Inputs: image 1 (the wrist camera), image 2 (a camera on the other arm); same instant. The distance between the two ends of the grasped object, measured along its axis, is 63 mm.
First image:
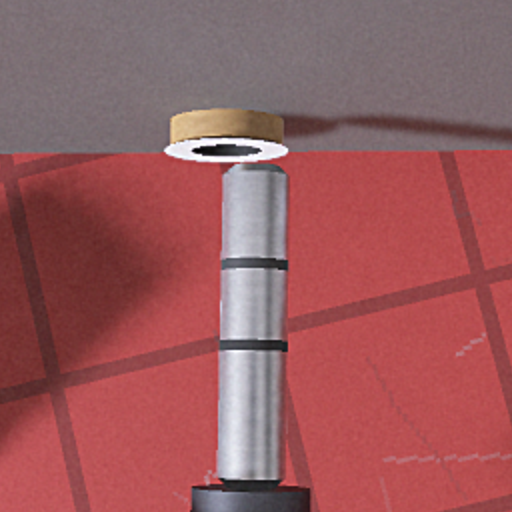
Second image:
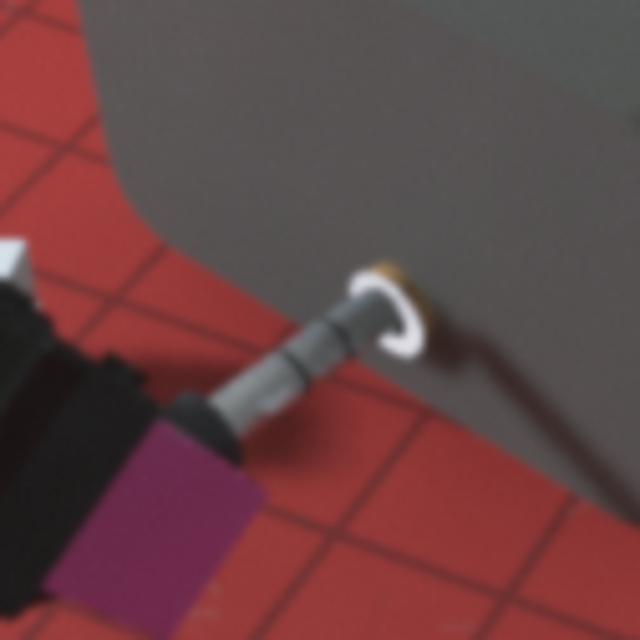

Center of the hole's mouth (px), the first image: [226, 150]
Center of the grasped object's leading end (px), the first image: [256, 166]
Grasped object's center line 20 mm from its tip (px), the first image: [253, 378]
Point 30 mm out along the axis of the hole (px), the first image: [226, 456]
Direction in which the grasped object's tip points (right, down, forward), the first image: [0.02, -0.99, 0.13]
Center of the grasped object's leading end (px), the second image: [387, 303]
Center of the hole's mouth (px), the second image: [386, 314]
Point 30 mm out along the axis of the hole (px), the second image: [217, 441]
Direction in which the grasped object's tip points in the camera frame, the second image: [0.60, -0.58, 0.55]
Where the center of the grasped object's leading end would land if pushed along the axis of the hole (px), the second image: [401, 293]
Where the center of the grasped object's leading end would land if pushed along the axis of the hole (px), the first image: [256, 139]

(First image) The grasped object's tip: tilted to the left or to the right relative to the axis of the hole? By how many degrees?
Right, 1 deg

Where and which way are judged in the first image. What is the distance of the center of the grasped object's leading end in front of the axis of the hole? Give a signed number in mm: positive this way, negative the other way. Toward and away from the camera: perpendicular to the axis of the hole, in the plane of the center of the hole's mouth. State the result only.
5.6
